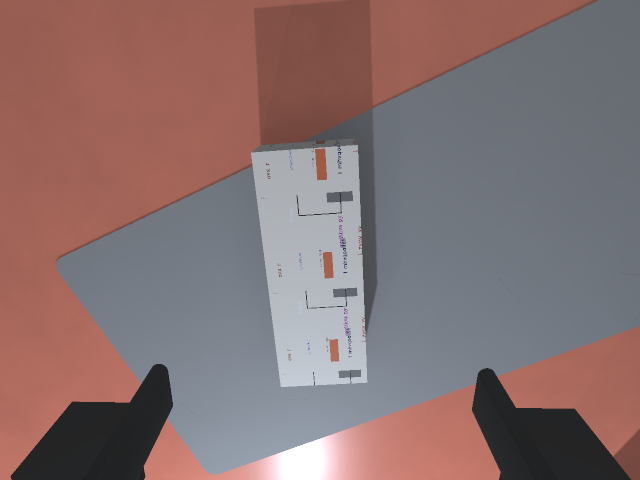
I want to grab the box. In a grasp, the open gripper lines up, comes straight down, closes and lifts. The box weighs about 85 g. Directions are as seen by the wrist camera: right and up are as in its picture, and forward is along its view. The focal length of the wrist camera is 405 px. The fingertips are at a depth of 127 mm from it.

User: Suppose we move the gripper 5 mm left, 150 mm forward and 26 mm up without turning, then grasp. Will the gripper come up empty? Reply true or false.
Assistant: false
